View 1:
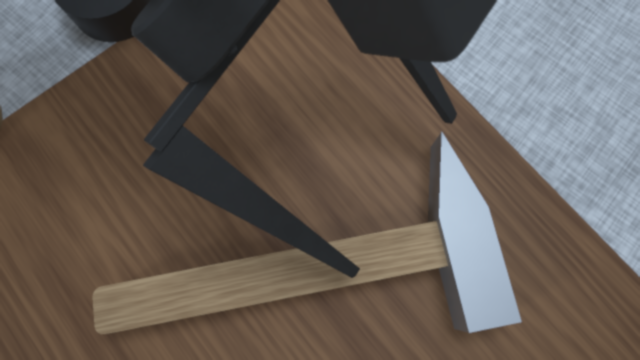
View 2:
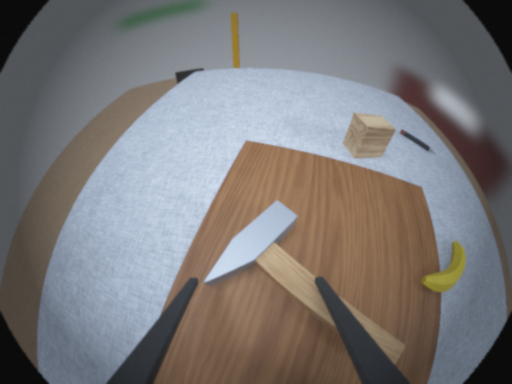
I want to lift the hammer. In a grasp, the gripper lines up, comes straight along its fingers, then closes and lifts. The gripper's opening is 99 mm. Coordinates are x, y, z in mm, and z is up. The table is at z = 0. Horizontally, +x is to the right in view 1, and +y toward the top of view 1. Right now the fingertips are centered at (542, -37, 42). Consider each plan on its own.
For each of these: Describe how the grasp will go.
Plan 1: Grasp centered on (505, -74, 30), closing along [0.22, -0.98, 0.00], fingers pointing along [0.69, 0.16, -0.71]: The fingers miss it, and close on air.
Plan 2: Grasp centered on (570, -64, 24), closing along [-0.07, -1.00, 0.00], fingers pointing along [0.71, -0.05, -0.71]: A finger hits the hammer on the way in.
